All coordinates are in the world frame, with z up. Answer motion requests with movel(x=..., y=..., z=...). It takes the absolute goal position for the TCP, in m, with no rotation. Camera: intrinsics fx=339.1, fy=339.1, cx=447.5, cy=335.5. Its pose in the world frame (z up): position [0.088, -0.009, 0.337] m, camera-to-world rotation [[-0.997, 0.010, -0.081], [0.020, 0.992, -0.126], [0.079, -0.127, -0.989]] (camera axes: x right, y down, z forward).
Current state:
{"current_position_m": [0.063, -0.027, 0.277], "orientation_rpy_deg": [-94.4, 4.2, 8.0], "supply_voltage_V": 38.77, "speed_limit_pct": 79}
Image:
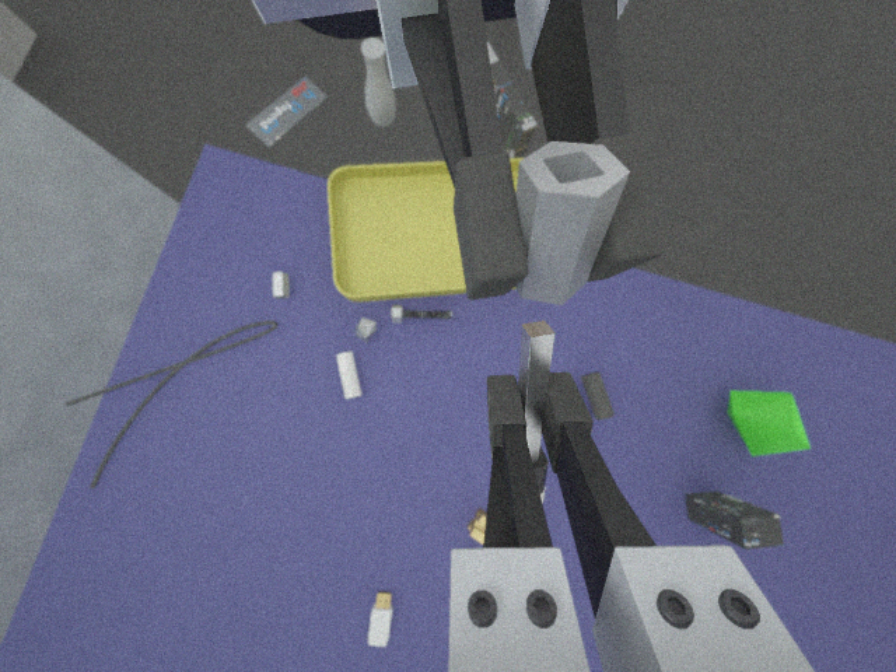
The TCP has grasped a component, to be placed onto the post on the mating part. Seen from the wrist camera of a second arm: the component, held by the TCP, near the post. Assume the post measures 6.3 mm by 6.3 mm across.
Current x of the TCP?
0.063 m
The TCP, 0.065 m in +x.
movel(x=0.128, y=-0.027, z=0.277)
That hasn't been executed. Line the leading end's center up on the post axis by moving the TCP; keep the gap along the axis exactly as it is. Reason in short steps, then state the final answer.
Now at [0.063, -0.027, 0.277]
Move by [-0.003, -0.006, -0.007]
x: 0.063 - 0.003 = 0.060
y: -0.027 - 0.006 = -0.033
z: 0.277 - 0.007 = 0.270
Answer: movel(x=0.060, y=-0.033, z=0.270)
